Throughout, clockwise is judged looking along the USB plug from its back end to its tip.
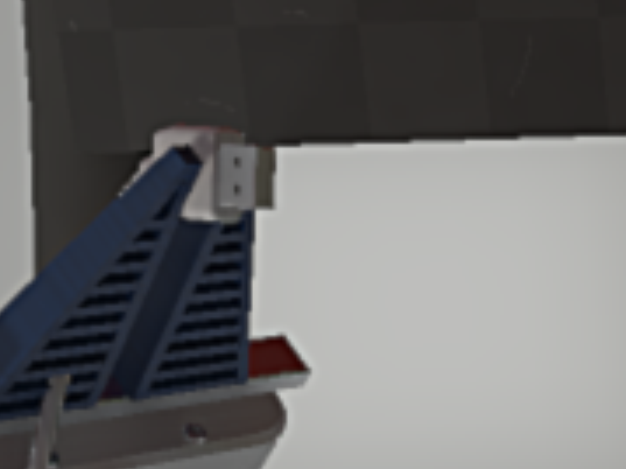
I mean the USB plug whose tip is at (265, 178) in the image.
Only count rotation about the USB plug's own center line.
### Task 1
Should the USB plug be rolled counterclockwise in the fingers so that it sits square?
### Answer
no
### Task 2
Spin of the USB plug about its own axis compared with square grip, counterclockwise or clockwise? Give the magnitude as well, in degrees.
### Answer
counterclockwise, 9°
